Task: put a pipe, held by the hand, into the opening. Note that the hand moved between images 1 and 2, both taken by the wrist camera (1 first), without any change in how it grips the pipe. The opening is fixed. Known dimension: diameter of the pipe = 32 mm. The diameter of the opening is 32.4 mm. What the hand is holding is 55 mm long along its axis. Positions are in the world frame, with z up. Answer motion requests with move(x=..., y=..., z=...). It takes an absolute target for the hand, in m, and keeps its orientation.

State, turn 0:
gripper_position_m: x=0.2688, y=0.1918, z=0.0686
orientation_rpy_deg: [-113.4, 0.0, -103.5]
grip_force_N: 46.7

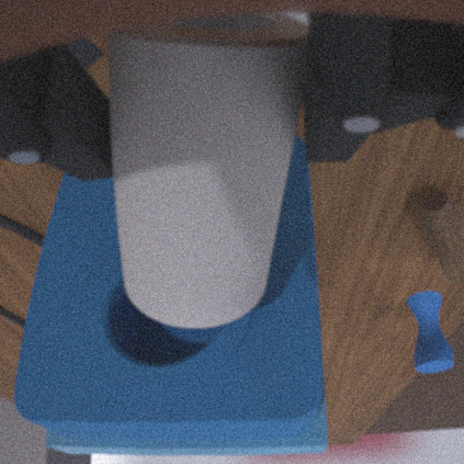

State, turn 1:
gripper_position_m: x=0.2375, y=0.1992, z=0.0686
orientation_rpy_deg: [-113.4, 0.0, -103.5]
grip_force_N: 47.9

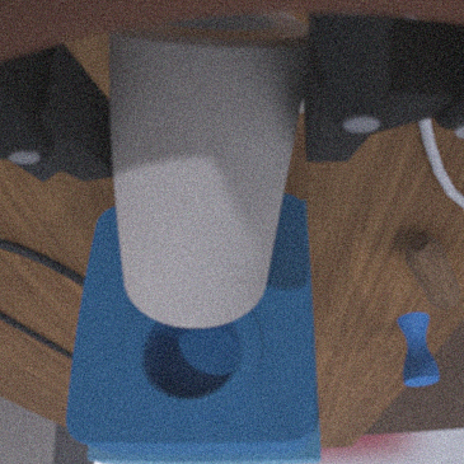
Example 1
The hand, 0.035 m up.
move(x=0.2375, y=0.1992, z=0.1036)
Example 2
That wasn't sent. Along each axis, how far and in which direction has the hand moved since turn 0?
x=-0.0313, y=0.0074, z=0.0000
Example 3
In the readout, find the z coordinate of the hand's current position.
0.0686
